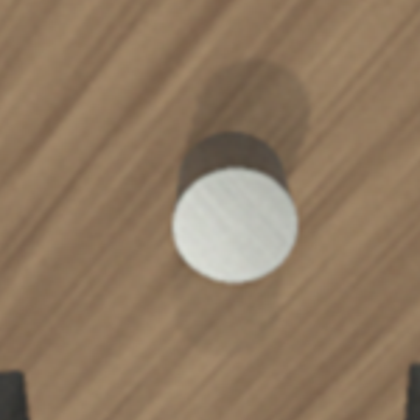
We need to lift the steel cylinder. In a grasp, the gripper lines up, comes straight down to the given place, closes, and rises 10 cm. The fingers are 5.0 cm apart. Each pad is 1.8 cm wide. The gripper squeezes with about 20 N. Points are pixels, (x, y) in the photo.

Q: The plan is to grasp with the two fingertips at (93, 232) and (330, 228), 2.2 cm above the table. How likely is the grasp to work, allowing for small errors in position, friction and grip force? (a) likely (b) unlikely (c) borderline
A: c
